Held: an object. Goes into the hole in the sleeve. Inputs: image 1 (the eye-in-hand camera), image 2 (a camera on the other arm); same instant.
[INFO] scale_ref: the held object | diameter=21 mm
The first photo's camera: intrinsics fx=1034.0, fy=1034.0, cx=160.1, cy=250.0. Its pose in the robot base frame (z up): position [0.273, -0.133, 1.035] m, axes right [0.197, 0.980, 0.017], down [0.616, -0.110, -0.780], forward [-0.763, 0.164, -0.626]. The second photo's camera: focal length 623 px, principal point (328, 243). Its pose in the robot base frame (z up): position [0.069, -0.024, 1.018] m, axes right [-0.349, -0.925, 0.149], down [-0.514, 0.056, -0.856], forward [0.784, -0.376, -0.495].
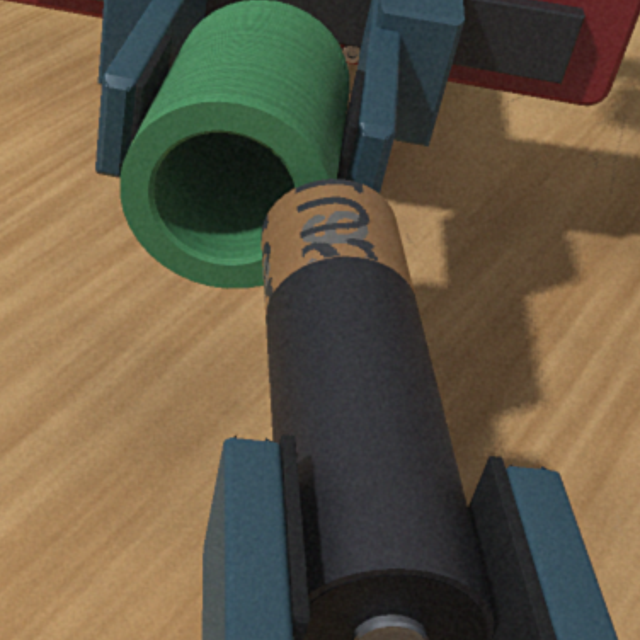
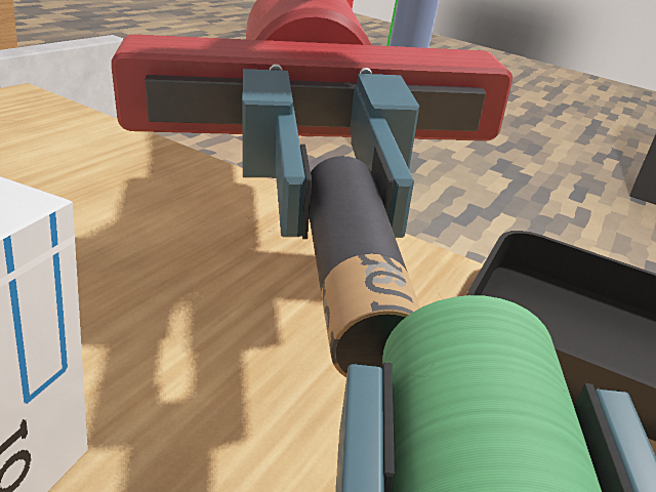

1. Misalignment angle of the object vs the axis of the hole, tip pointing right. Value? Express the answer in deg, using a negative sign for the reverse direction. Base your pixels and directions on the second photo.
10
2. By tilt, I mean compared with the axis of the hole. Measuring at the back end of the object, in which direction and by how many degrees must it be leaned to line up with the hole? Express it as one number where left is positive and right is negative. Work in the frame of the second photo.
-10°
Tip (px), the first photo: (328, 235)
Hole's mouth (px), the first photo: (223, 200)
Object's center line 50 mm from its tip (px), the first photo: (366, 482)
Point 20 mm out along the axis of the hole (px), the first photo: (200, 270)
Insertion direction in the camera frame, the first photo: [0.21, -0.53, 0.82]
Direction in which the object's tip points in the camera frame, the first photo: [0.05, -0.58, 0.81]
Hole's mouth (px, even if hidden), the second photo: (466, 360)
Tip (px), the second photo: (381, 350)
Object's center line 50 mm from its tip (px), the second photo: (348, 222)
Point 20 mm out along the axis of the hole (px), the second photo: (456, 296)
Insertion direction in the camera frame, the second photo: [-0.07, 0.57, -0.82]
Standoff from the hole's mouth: 1.8 mm
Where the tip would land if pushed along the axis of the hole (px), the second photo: (381, 356)
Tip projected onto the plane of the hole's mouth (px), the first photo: (329, 229)
